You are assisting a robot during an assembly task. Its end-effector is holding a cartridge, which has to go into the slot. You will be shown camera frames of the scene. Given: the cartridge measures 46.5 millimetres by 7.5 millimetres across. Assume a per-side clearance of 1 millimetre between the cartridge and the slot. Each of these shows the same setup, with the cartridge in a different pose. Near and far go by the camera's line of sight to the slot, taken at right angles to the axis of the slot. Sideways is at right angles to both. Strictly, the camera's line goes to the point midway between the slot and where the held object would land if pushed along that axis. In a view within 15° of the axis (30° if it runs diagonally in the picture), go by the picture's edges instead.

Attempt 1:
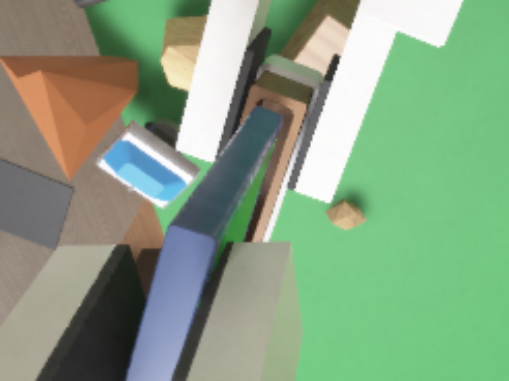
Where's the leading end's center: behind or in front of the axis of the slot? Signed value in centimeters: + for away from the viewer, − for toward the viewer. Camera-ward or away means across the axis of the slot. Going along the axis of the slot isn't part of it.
-0.05

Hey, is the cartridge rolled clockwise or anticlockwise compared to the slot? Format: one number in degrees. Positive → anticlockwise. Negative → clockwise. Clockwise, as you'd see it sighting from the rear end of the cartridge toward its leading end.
0

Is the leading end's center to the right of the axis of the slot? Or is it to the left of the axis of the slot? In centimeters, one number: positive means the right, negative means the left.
-0.08

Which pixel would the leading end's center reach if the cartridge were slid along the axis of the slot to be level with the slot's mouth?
(247, 186)

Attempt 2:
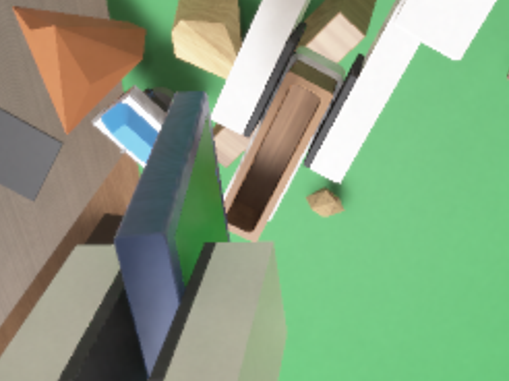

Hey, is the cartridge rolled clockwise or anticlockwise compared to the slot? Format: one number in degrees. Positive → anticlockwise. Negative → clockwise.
30

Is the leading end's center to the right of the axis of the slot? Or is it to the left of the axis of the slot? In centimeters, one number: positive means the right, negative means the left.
-1.20

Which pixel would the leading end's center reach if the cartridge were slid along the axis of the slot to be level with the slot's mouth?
(232, 143)

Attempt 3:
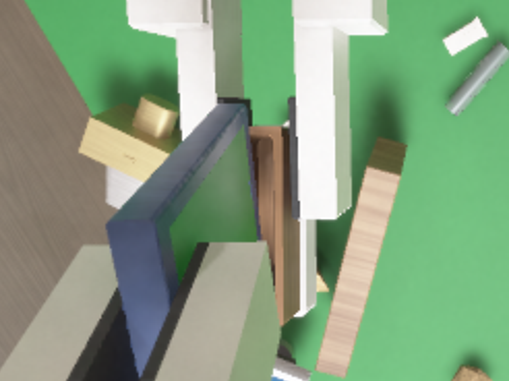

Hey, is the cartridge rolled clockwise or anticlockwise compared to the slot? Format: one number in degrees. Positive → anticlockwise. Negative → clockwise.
0

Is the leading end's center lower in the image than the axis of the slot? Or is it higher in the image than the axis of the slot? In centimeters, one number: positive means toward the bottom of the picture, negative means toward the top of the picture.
-0.89

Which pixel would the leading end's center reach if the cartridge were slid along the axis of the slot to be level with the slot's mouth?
(255, 192)

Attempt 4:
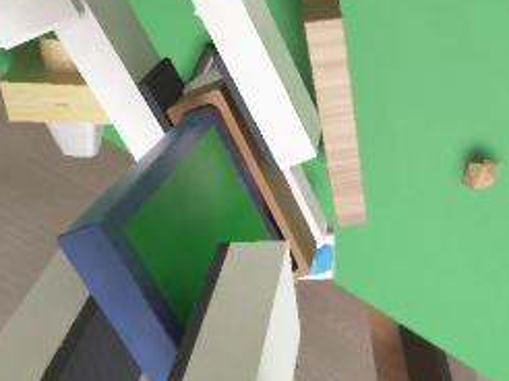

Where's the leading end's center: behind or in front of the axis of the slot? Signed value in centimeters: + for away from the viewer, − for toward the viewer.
-0.04

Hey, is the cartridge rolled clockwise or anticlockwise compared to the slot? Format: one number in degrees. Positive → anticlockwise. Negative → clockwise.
0

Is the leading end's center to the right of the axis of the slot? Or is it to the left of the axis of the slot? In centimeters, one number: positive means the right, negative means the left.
-0.05

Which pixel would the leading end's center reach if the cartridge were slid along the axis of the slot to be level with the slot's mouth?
(241, 194)

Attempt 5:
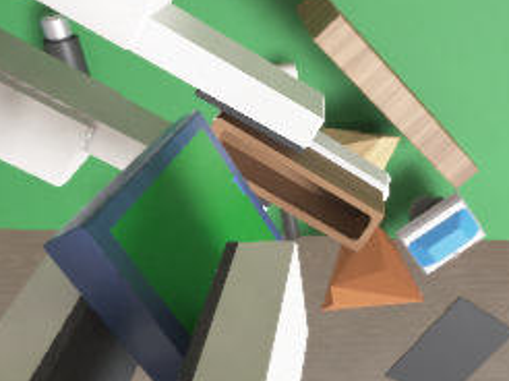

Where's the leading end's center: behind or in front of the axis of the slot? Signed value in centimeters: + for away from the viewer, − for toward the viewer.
-0.03

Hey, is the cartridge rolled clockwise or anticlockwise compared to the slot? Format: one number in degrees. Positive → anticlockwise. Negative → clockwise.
-29

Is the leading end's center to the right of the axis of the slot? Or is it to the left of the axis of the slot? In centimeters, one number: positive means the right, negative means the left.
-1.14

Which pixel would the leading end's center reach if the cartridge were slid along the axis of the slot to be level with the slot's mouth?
(253, 169)

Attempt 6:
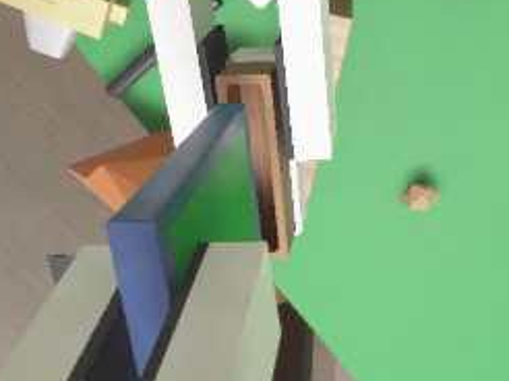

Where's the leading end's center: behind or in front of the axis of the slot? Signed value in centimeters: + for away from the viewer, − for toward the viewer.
0.00

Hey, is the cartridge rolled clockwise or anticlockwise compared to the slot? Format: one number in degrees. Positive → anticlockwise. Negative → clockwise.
0

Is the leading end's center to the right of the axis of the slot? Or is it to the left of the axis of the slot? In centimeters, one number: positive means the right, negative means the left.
0.00

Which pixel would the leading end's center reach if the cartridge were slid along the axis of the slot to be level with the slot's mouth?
(253, 172)

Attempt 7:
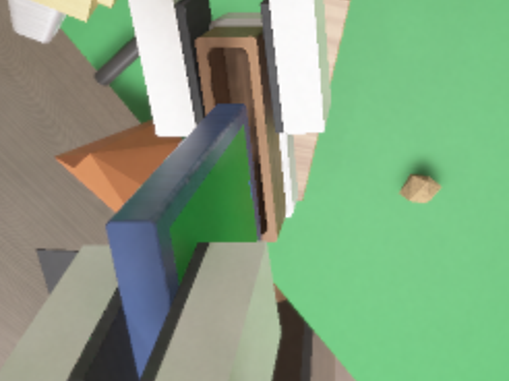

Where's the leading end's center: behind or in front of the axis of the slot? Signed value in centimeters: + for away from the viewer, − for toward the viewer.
0.95

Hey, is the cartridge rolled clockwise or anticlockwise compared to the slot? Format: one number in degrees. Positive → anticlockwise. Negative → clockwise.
0

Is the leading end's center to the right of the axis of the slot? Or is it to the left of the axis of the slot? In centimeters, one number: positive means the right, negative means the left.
0.65

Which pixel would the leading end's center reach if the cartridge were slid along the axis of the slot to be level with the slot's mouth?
(244, 189)
